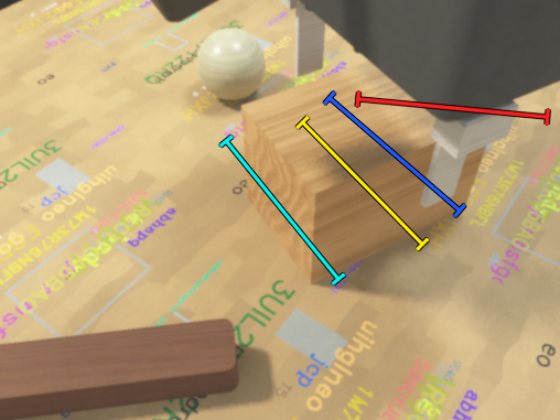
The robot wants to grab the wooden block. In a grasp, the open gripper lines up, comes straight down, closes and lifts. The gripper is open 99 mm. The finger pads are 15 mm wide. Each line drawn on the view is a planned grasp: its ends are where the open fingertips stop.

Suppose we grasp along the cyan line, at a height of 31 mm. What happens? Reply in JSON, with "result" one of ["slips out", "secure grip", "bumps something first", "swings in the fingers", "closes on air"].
{"result": "secure grip"}
